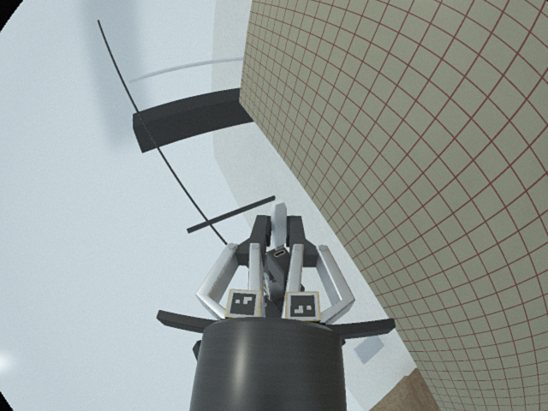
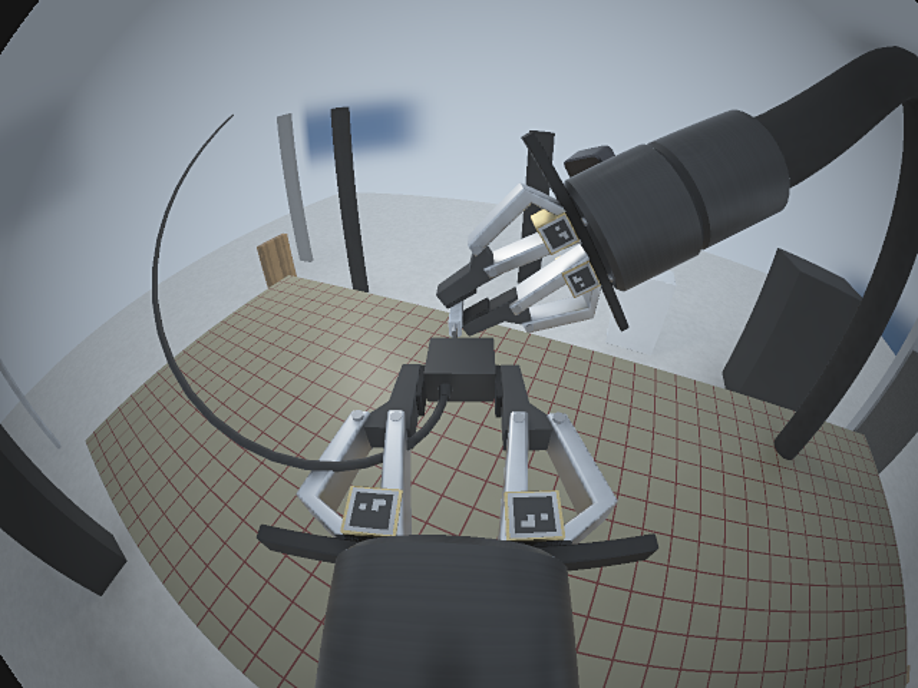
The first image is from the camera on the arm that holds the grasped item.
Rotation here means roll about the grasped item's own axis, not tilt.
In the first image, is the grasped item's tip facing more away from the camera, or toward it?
away
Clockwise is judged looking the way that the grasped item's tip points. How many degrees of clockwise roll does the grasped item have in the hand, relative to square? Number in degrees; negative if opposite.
-31.0
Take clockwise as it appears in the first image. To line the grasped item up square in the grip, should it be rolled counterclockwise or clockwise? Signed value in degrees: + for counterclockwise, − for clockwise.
-31.0
